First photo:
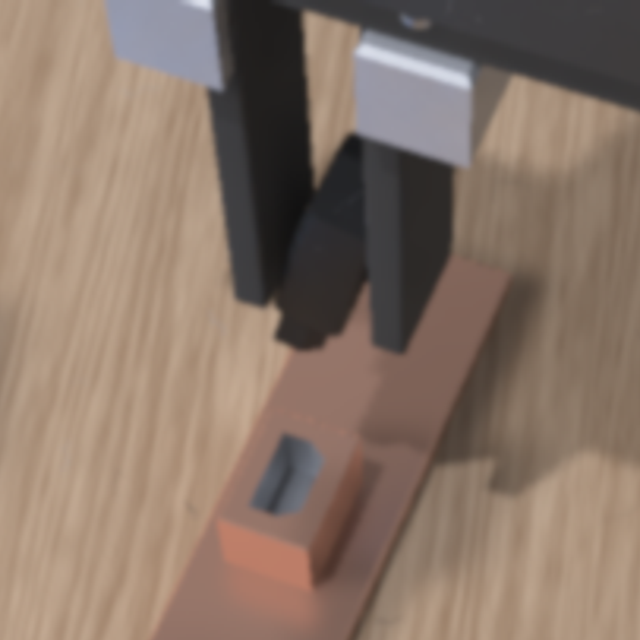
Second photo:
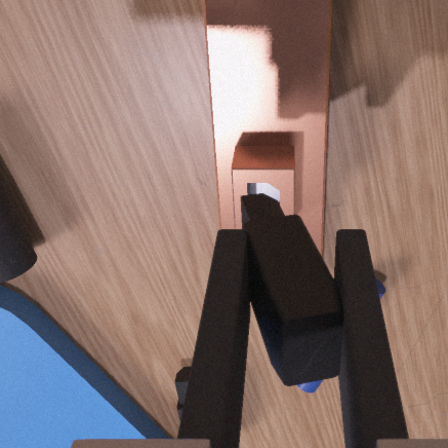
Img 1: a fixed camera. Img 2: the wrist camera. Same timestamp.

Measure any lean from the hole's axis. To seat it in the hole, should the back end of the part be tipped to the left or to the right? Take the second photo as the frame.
left
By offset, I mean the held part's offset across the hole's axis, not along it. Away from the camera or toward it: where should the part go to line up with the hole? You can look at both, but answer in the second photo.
Away from it
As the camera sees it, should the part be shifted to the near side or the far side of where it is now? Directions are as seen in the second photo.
the far side
